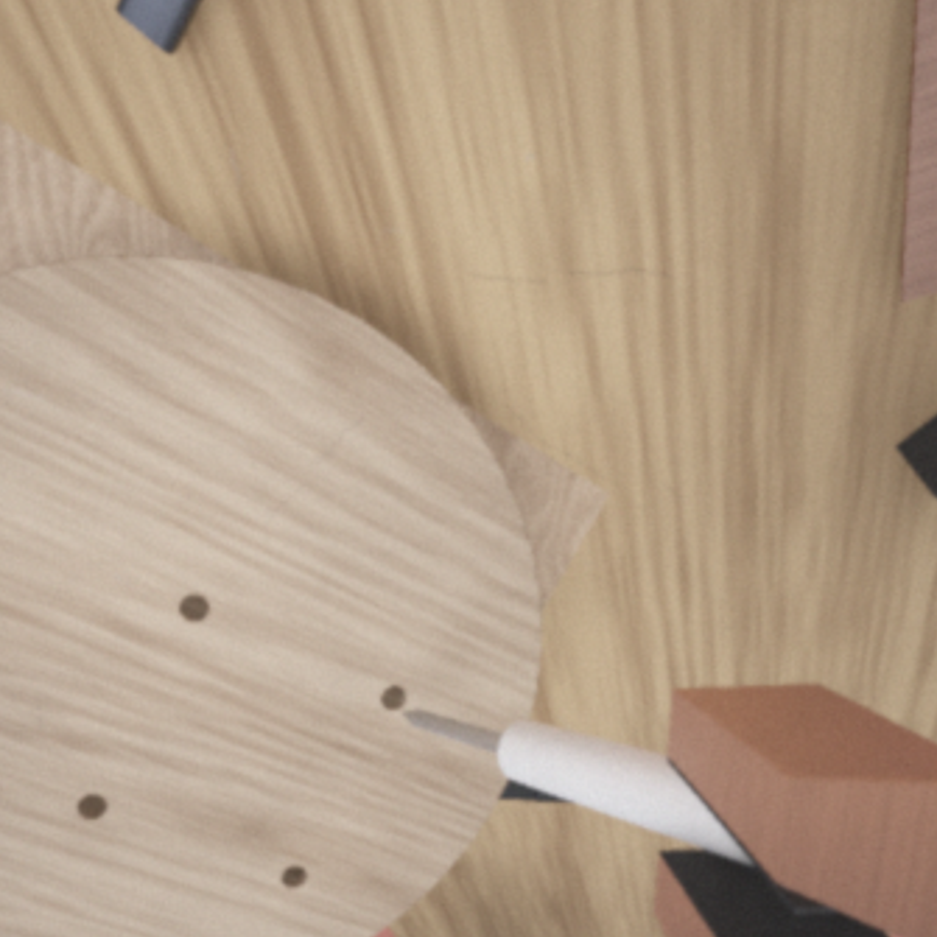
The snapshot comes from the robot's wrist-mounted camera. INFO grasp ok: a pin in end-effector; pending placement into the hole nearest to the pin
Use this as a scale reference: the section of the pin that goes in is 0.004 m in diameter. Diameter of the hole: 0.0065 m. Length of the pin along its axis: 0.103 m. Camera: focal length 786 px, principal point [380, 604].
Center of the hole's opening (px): [393, 698]
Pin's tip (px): [402, 713]
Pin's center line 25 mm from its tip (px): [468, 733]
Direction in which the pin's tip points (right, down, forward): [-0.49, -0.04, 0.87]
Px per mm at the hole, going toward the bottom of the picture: 3.9
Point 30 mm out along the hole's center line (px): [430, 752]
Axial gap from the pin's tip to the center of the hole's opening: 11.5 mm
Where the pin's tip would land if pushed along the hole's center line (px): [390, 694]
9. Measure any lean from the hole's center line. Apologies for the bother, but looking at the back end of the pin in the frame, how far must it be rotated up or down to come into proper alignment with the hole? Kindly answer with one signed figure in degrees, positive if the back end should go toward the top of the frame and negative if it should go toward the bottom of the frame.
-11°
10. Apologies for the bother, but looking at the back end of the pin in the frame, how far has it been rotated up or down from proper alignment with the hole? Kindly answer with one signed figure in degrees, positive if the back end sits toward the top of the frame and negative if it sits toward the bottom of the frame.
+11°
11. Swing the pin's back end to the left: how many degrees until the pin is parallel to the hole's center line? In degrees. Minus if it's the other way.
+17
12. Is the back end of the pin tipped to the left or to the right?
right
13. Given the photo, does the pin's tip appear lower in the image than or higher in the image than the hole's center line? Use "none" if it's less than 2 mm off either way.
none
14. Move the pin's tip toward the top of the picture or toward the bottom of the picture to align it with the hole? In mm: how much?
0.9 mm down
